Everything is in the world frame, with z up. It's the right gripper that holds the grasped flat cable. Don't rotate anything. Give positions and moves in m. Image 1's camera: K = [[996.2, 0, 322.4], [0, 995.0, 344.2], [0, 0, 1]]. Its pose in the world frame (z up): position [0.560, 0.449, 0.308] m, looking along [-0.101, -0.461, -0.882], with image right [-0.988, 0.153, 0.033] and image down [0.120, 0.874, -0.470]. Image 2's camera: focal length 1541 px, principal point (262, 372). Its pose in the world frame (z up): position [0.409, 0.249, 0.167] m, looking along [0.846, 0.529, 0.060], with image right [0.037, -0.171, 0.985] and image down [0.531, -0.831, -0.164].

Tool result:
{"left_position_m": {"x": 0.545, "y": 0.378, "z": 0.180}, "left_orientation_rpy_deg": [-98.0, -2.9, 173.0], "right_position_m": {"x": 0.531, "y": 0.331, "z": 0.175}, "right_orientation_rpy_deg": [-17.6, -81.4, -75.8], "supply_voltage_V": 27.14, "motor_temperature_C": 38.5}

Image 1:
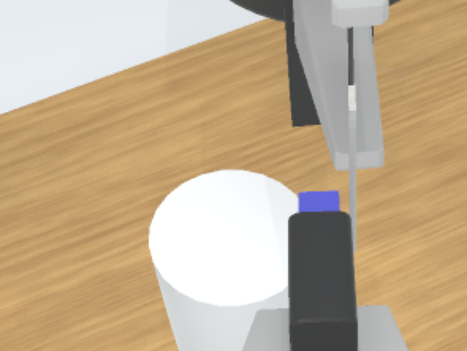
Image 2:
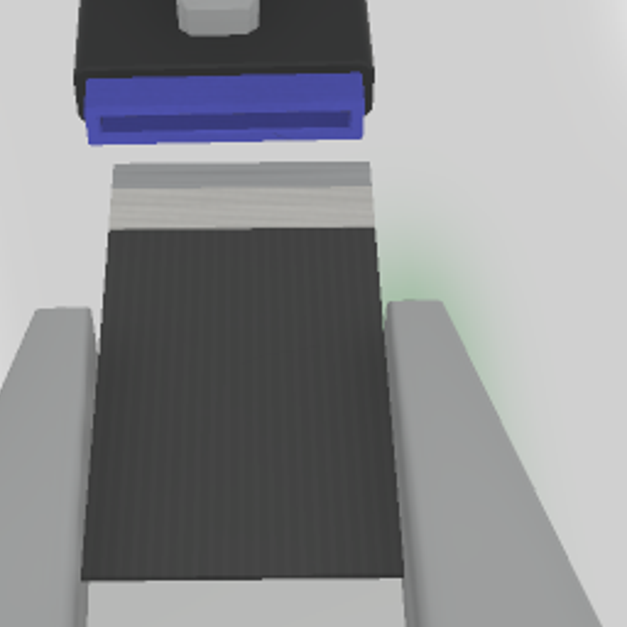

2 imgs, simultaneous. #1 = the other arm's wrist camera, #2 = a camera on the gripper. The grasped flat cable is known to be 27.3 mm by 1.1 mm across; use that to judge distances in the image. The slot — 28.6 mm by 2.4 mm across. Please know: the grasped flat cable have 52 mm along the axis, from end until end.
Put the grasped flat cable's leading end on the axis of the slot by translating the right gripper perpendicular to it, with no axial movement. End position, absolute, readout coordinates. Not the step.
{"x": 0.536, "y": 0.331, "z": 0.173}
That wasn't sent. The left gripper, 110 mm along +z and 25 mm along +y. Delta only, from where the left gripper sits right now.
{"x": 0.000, "y": 0.025, "z": 0.110}
